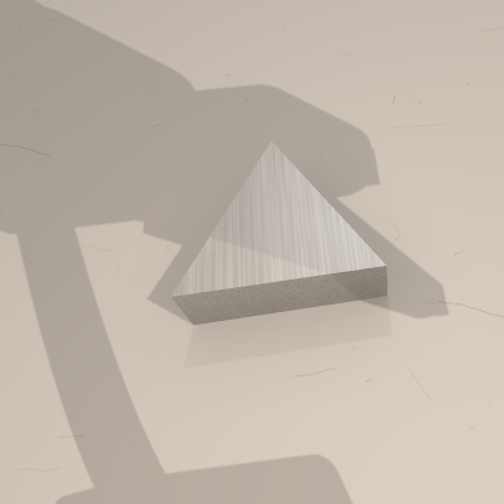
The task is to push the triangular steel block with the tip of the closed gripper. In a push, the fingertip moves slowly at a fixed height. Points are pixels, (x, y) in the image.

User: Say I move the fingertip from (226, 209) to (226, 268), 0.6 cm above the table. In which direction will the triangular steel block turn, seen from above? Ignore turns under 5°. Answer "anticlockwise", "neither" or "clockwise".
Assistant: anticlockwise
